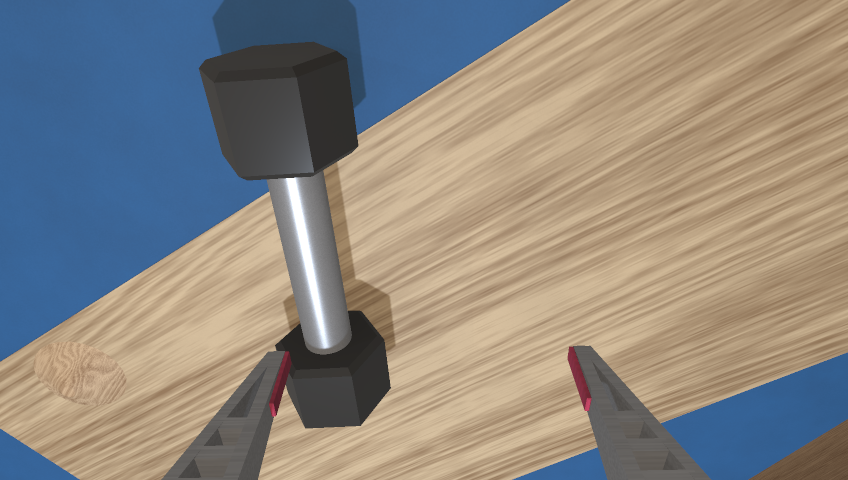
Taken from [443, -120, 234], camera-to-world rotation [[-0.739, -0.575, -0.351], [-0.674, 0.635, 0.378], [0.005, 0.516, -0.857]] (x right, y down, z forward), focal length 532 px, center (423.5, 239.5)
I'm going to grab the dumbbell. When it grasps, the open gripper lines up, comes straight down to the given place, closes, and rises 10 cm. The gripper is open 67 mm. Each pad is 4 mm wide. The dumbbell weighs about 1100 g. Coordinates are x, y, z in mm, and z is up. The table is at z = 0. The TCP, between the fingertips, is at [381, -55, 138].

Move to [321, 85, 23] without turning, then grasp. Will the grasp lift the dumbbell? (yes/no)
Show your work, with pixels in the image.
Open fingertips: [278, 402] and [396, 400]
Their height above the table: 23 mm
Way in: clear.
Between the pads: nothing. They close 5 mm to the side of it.
Answer: no
